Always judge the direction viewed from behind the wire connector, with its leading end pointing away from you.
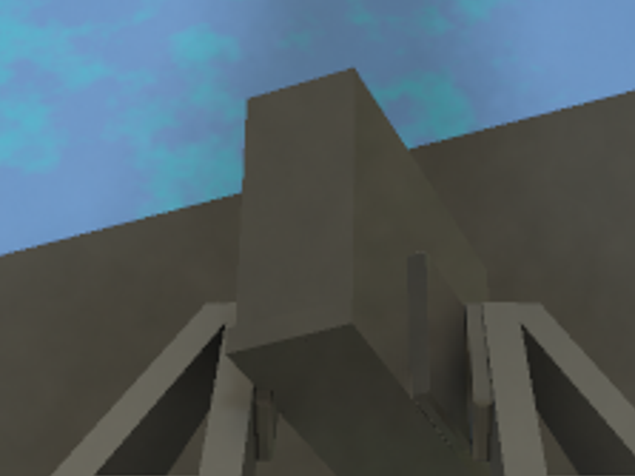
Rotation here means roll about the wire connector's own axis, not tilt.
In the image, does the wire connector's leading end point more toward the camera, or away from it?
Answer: away
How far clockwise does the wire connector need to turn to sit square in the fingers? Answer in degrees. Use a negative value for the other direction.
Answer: 23
